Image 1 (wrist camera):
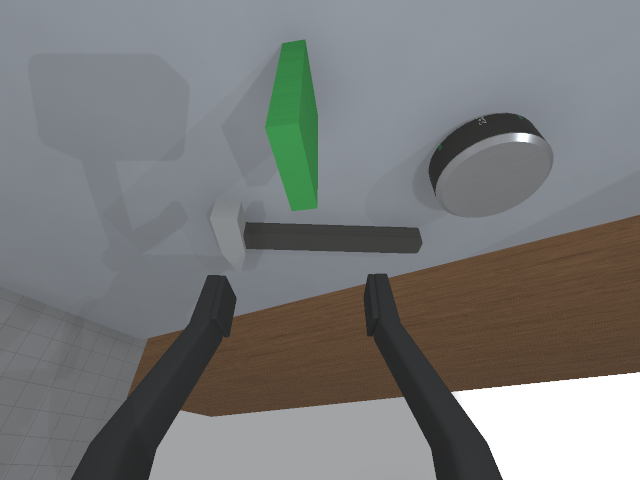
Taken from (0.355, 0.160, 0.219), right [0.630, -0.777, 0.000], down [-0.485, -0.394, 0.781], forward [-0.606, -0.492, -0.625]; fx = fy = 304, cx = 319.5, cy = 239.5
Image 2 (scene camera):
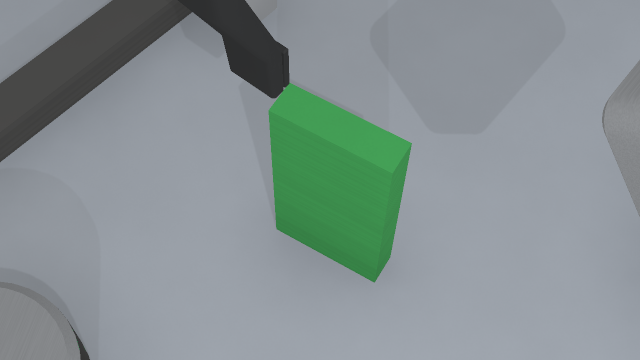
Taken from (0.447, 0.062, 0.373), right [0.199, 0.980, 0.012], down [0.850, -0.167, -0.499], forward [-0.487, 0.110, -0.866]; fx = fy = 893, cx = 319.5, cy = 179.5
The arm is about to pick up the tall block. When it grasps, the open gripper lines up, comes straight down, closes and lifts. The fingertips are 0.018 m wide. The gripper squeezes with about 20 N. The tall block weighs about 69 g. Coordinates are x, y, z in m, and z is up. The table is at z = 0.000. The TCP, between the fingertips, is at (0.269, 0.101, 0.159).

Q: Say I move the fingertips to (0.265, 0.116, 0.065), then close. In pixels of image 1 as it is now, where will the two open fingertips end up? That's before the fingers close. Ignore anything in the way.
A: (235, 137) and (326, 136)

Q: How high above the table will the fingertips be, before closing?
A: 0.065 m

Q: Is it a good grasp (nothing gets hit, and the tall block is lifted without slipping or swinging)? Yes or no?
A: Yes
